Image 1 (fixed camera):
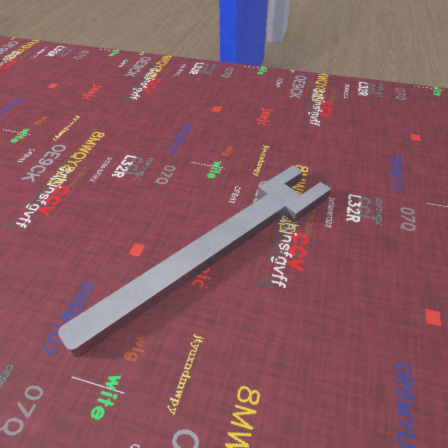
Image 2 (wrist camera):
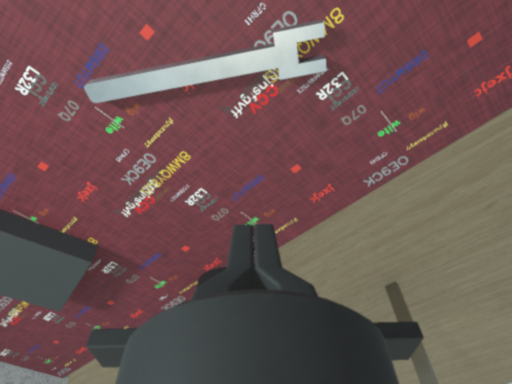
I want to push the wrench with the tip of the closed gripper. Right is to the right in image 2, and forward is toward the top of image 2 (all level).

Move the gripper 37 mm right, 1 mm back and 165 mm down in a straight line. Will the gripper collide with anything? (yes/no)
no
